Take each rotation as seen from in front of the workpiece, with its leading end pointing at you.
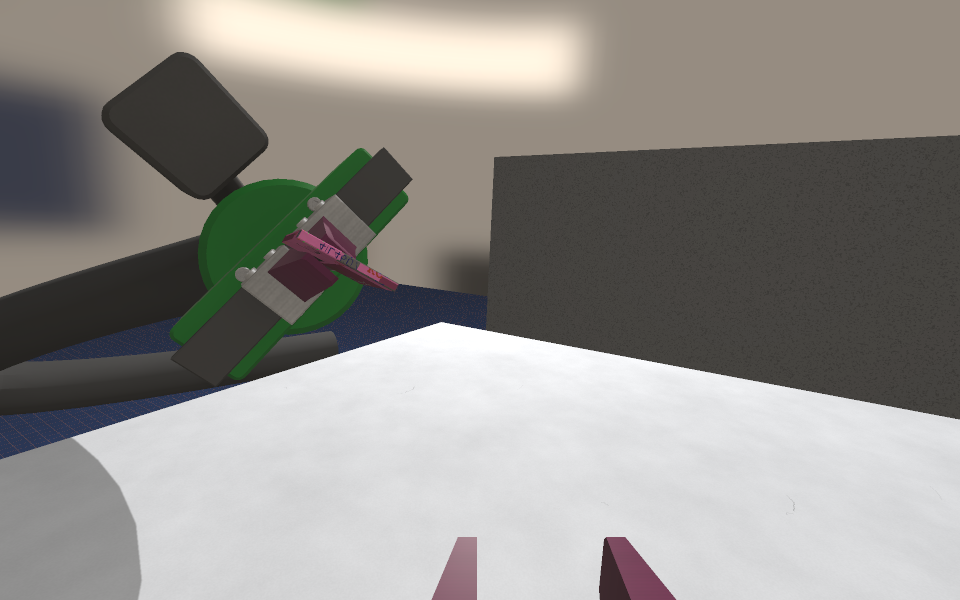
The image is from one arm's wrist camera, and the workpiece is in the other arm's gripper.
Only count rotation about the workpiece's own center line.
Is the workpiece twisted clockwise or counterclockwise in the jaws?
Counterclockwise
